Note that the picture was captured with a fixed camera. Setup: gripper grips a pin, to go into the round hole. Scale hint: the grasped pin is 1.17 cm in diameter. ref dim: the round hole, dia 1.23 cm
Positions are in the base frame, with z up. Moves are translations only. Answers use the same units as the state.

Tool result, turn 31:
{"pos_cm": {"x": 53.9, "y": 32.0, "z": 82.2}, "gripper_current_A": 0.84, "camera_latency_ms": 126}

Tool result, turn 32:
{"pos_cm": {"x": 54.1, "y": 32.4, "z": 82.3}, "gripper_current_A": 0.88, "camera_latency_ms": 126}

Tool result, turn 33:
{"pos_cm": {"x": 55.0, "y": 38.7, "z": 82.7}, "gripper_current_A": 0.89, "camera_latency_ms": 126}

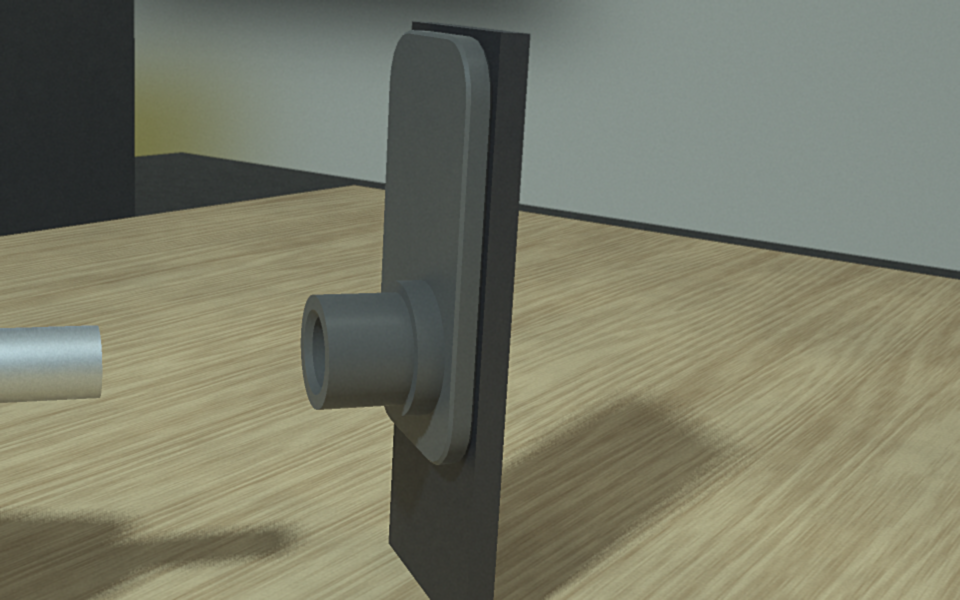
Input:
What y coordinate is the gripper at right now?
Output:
38.7 cm
